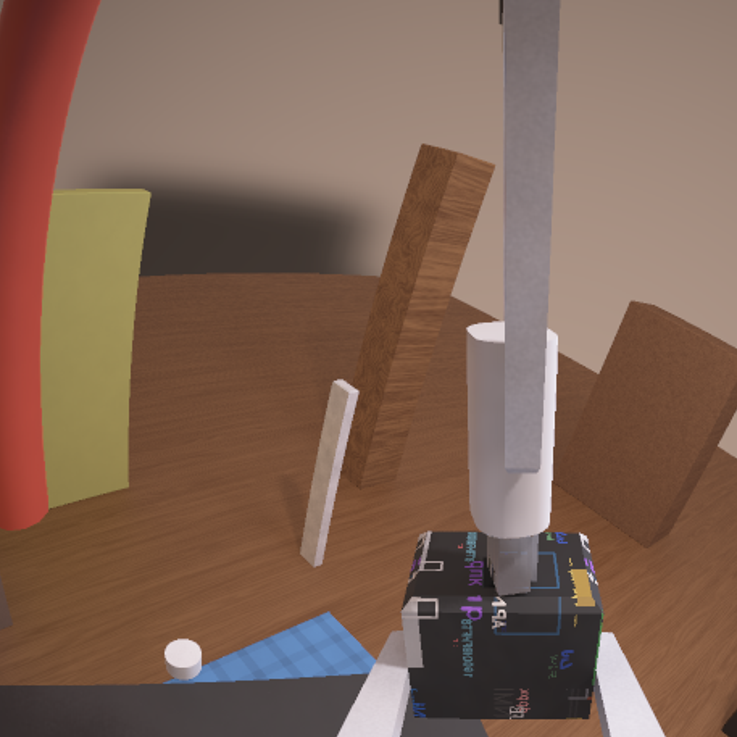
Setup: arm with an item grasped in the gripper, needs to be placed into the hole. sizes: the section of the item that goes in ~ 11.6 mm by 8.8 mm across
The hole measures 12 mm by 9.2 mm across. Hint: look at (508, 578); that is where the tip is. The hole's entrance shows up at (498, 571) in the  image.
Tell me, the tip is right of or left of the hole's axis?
right

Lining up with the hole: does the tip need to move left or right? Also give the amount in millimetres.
left, 2.1 mm

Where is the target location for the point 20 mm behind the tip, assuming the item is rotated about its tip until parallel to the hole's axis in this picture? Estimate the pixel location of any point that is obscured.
(509, 492)

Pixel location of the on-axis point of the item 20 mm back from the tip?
(509, 493)

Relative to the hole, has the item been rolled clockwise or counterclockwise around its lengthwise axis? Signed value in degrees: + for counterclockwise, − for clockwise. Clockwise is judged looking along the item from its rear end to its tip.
13

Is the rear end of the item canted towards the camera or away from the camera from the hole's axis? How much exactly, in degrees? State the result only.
towards, 1°

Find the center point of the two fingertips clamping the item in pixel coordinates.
(519, 442)

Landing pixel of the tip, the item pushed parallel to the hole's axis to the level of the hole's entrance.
(508, 581)

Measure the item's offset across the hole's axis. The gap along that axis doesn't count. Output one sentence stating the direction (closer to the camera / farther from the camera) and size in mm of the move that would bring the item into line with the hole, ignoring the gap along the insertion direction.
Move it 3.7 mm farther from the camera.

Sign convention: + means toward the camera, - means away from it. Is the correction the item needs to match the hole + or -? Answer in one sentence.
The correction is -.

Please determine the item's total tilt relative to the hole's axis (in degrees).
1°
